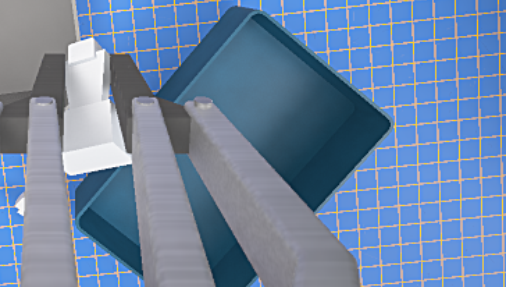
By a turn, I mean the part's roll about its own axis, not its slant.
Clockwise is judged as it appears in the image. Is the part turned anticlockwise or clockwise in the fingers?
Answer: Anticlockwise
